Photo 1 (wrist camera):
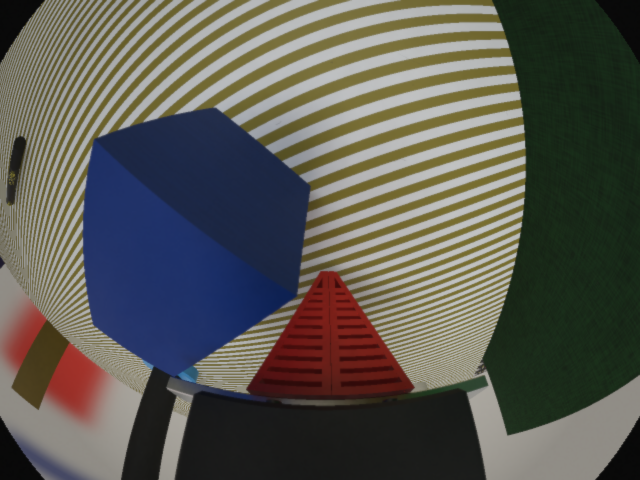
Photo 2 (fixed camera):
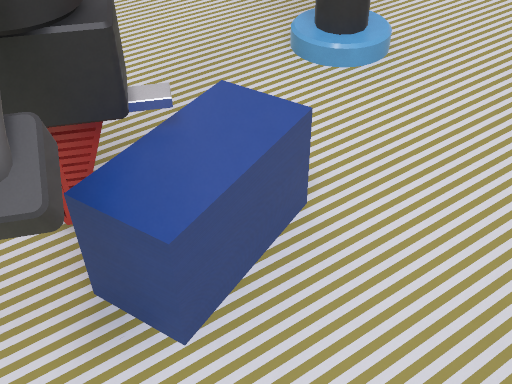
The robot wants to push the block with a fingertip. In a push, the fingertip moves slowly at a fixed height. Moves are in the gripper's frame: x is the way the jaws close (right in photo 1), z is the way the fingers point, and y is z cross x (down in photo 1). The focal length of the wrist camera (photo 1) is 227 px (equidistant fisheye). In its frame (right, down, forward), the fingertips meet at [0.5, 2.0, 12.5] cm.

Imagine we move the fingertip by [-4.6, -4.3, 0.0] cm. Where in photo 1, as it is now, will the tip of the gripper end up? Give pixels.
[231, 208]

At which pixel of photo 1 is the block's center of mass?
[175, 264]

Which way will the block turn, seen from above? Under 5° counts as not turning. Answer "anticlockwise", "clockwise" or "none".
anticlockwise

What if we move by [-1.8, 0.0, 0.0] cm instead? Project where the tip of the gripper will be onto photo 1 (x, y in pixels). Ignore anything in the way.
[296, 276]

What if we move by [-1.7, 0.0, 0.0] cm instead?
[297, 276]

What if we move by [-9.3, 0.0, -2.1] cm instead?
[167, 294]
